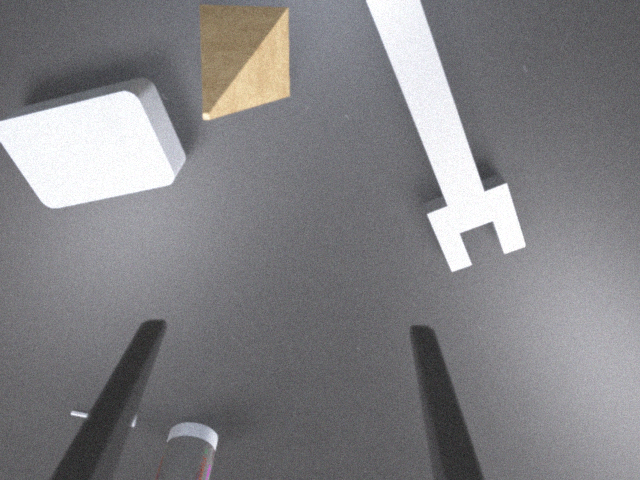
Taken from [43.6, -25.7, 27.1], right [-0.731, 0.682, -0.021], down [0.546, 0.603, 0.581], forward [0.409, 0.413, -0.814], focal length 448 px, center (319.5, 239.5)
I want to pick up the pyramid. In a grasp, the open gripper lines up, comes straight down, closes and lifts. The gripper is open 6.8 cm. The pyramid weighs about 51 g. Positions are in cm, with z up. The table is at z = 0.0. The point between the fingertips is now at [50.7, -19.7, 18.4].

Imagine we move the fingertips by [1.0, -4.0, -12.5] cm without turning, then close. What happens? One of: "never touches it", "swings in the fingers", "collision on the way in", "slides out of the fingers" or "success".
success

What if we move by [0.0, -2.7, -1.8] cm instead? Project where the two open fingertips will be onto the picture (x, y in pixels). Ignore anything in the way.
[109, 229] and [345, 234]

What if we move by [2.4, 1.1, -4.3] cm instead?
[186, 287] and [360, 290]
